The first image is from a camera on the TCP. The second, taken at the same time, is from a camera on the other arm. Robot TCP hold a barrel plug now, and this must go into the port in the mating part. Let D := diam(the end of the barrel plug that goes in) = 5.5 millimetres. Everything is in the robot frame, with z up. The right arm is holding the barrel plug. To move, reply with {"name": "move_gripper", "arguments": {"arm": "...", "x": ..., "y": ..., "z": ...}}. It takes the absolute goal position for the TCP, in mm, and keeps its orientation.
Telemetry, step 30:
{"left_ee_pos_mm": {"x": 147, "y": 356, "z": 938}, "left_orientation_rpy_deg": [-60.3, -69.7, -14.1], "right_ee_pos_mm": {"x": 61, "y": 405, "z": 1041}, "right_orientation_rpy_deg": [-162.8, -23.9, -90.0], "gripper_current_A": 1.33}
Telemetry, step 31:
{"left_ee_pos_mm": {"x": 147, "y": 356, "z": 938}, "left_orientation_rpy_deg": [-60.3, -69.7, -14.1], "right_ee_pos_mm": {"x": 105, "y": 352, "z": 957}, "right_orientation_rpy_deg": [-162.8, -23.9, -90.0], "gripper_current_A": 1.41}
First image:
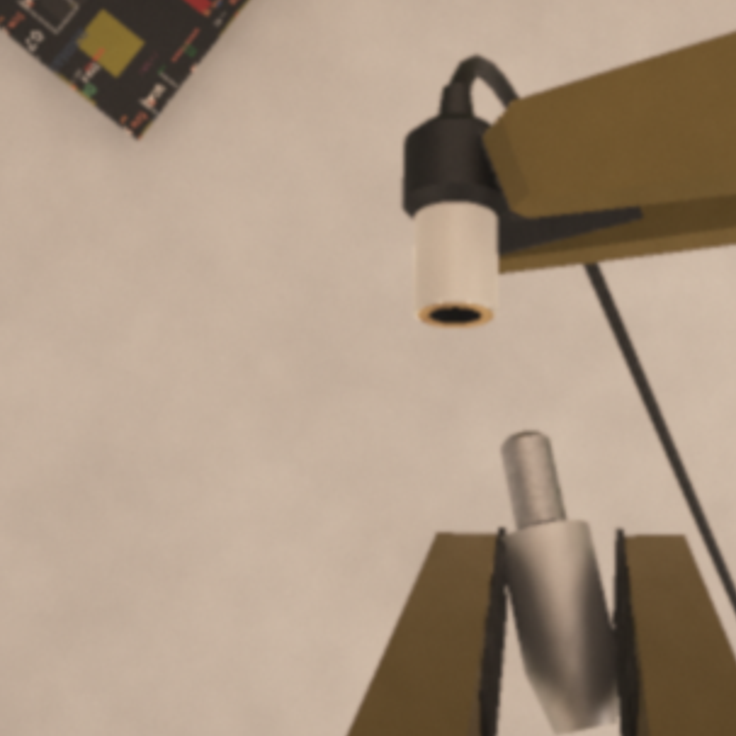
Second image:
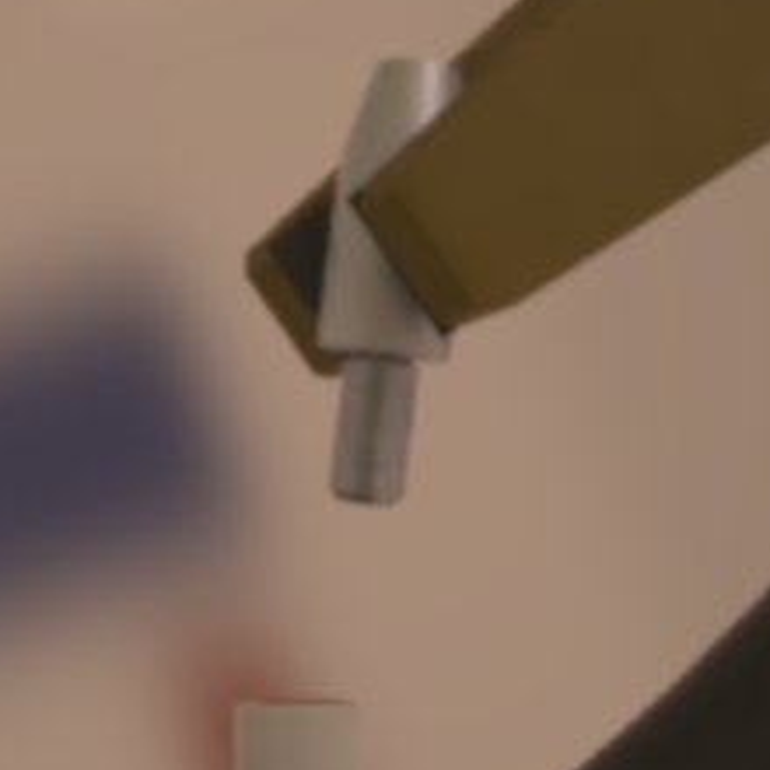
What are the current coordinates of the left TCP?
{"x": 147, "y": 356, "z": 938}
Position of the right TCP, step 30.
{"x": 61, "y": 405, "z": 1041}
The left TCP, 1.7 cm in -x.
{"name": "move_gripper", "arguments": {"arm": "left", "x": 130, "y": 356, "z": 938}}
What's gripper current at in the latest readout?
1.41 A
